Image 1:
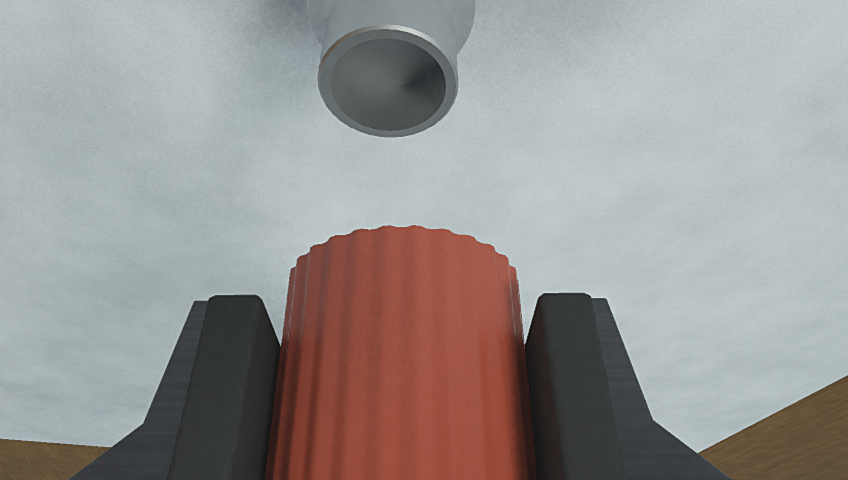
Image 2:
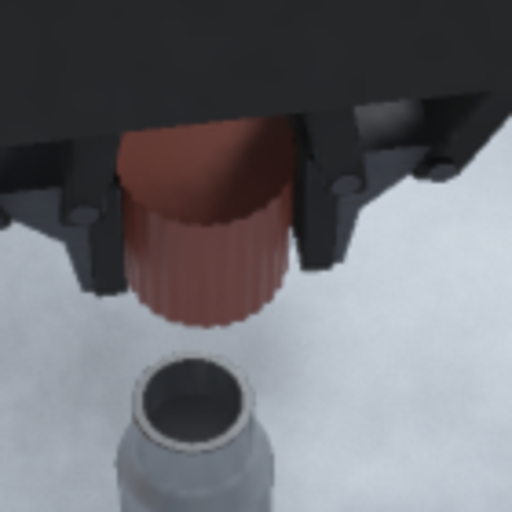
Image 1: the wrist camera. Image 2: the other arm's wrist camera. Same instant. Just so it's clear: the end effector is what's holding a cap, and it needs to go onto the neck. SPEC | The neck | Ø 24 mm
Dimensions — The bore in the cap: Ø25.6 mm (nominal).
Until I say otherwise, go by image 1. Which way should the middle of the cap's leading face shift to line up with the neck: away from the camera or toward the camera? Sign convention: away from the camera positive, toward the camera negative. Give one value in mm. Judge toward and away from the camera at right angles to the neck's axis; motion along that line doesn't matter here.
2.1
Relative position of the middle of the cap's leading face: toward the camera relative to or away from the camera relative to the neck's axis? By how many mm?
2.1 mm toward
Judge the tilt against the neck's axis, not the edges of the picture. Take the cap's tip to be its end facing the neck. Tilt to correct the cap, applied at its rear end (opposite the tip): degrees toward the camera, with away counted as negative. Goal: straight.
4.4°
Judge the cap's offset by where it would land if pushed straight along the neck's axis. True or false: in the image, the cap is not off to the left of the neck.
True
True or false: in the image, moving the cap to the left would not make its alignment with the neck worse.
True
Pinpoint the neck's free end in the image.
[388, 88]
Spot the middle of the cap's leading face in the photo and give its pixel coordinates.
[404, 288]
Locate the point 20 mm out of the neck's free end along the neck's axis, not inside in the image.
[384, 174]
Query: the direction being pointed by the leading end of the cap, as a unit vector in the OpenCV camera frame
[-0.01, -0.85, 0.53]
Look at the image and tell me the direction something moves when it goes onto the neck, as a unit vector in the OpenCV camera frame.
[-0.01, -0.81, 0.59]
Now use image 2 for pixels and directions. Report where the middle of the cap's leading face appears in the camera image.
[205, 257]
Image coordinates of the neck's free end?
[192, 400]
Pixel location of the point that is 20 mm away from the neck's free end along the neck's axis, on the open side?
[190, 340]
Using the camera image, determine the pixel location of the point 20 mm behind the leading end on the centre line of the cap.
[205, 189]
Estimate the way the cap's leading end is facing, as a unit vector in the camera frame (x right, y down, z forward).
[0.03, 0.50, 0.87]
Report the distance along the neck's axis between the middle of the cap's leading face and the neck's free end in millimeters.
41.7 mm
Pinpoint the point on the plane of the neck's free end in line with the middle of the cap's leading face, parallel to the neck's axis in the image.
[207, 389]
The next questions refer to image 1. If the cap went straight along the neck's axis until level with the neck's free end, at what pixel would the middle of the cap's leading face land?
[407, 78]
